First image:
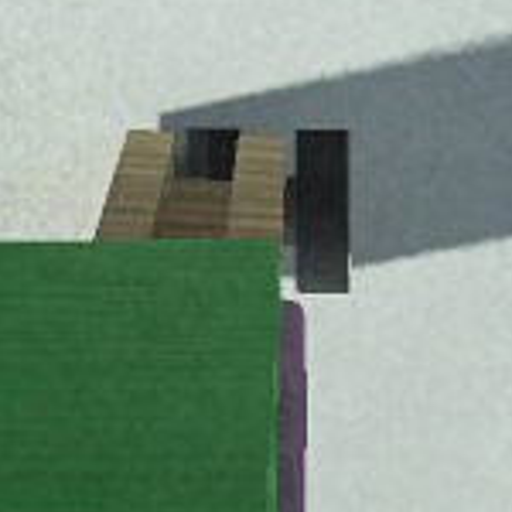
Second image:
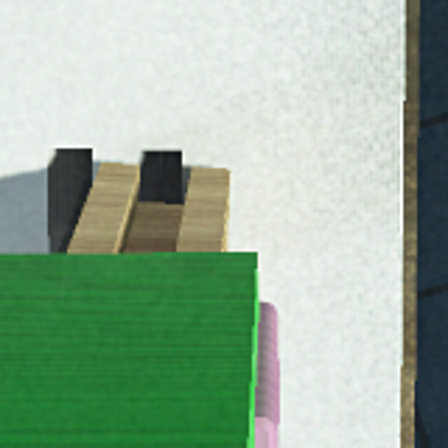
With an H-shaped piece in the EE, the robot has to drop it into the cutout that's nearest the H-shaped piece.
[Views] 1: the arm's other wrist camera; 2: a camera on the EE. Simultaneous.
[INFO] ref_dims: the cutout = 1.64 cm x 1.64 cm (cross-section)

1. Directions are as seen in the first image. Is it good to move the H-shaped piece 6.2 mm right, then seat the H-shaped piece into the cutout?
No. Twist the H-shaped piece 2 deg counterclockwise, as seen from its tail end. Then make that move, and guide it straight in.

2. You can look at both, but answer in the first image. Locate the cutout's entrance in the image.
(267, 210)

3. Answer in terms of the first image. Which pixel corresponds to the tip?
(204, 208)

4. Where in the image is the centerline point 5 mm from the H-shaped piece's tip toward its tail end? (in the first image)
(201, 228)

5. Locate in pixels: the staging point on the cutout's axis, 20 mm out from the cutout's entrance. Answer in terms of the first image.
(261, 293)

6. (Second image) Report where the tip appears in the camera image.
(164, 226)

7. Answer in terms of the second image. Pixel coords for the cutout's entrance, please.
(114, 214)

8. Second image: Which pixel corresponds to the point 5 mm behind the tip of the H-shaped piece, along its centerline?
(160, 243)

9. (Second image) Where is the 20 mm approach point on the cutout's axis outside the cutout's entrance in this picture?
(92, 291)

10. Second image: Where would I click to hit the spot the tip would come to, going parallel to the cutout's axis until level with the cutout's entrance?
(165, 220)

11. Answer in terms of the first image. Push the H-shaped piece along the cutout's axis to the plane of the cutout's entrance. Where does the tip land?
(205, 202)
